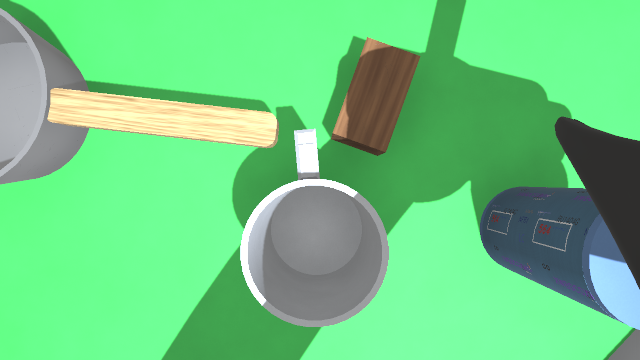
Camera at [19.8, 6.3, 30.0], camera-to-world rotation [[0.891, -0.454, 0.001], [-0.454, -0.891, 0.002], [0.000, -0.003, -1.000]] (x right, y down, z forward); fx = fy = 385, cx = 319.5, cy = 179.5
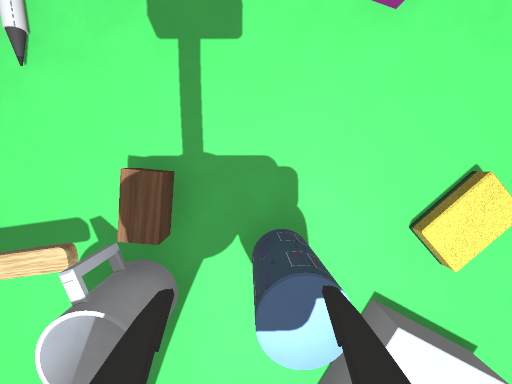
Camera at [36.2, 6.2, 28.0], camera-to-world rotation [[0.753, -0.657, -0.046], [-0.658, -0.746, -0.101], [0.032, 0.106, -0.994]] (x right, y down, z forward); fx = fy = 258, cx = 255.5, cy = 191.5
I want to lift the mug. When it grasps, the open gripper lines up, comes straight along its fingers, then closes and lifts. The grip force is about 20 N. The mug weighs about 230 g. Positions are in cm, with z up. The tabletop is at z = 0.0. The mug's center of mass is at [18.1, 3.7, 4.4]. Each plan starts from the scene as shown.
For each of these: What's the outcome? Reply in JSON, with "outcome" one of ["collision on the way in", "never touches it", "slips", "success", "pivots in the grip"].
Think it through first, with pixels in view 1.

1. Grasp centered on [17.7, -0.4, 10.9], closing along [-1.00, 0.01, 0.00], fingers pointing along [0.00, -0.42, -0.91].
Open fingertips: [276, 355] and [411, 288]
Their height above the table: 10.9 cm
Way in: clear.
Between the pads: nothing. They close 0.8 cm short of it.
Answer: {"outcome": "never touches it"}

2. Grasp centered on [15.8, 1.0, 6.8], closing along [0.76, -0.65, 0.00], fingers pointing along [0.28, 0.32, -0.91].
Open fingertips: [240, 275] and [361, 304]
Their height above the table: 6.8 cm
Way in: clear.
The fingers overlap it by 2.5 cm from their tips.
They meet a corner or a slope.
That's too steep for friction to hold.
Answer: {"outcome": "slips"}

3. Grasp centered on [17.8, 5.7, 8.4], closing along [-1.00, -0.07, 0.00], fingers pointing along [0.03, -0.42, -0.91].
Open fingertips: [235, 242] and [350, 173]
Their height above the table: 8.4 cm
Way in: clear.
The fingers overlap it by 1.9 cm from their tips.
Width at the pads: 5.4 cm
Once gripped, the pads press on it head-on.
Weight: about 230 g
Center of mass: [315, 227]
The pads can hold that.
Answer: {"outcome": "success"}

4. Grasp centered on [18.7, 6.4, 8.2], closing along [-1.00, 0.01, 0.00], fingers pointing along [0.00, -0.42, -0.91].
Open fingertips: [242, 217] and [361, 158]
Their height above the table: 8.2 cm
Way in: clear.
The fingers overlap it by 1.8 cm from their tips.
Width at the pads: 4.1 cm
Once gripped, the pads press on it head-on.
Weight: about 230 g
Center of mass: [315, 227]
The pads can hold that.
Answer: {"outcome": "success"}

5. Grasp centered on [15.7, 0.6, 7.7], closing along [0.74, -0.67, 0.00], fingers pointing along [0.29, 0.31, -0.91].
Open fingertips: [239, 284] and [364, 319]
Their height above the table: 7.7 cm
Way in: clear.
The fingers overlap it by 1.6 cm from their tips.
They meet a corner or a slope.
That's too steep for friction to hold.
Answer: {"outcome": "slips"}

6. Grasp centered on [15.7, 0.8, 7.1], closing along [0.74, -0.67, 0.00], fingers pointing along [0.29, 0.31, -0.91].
Open fingertips: [239, 278] and [361, 312]
Their height above the table: 7.1 cm
Way in: clear.
The fingers overlap it by 1.9 cm from their tips.
They meet a corner or a slope.
That's too steep for friction to hold.
Answer: {"outcome": "slips"}
